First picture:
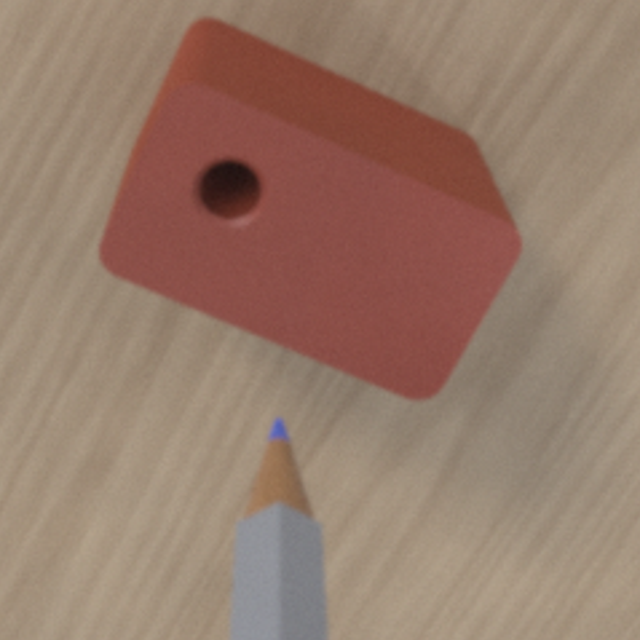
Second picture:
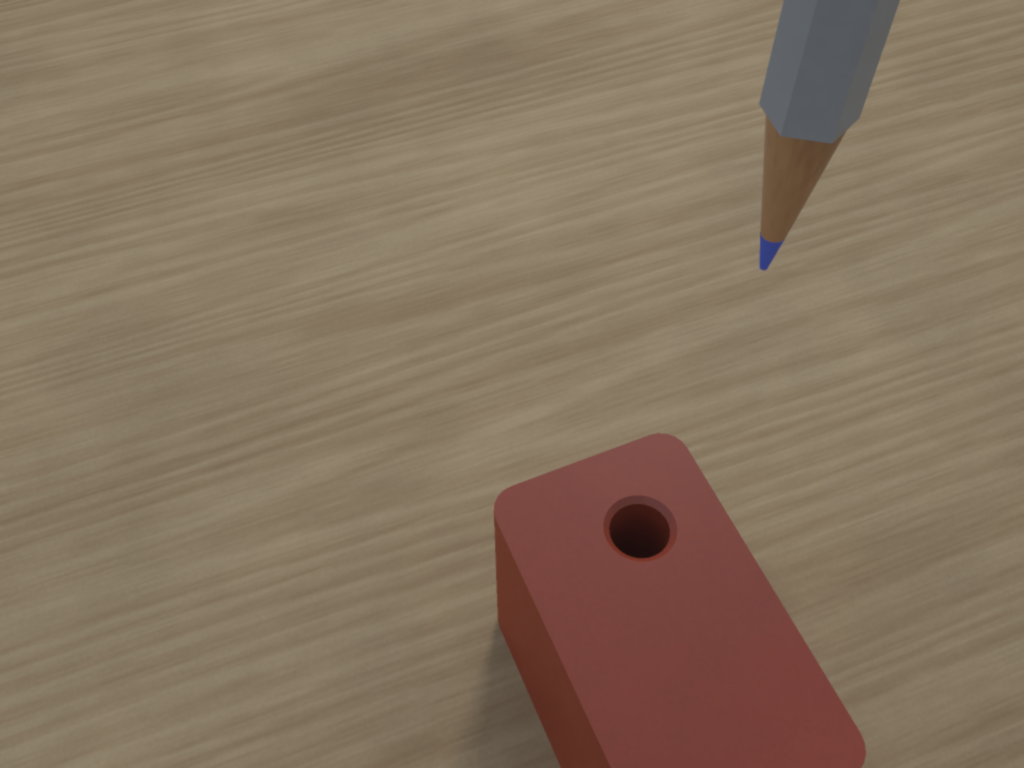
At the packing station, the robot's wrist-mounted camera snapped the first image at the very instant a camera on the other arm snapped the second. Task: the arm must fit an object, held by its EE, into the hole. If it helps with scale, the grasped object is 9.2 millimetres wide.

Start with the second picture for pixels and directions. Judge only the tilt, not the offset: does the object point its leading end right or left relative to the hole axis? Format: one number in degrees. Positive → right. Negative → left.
0
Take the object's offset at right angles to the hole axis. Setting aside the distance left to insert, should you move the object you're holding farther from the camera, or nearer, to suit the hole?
Farther
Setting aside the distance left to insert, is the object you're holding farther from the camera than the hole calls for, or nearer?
Nearer
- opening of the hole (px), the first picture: (229, 192)
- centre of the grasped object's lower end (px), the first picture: (278, 421)
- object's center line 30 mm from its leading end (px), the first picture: (278, 604)
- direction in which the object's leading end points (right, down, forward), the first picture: [0.00, -0.33, 0.94]
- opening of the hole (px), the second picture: (640, 527)
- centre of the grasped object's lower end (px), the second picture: (763, 267)
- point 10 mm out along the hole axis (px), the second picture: (646, 498)
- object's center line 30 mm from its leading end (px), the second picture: (831, 33)
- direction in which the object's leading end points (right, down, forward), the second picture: [0.00, 0.57, 0.82]
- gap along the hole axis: 71 mm
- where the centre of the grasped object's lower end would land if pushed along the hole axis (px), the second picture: (679, 555)
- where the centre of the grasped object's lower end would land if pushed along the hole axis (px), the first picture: (278, 190)
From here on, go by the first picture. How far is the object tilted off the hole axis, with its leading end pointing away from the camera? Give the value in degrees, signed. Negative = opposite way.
0
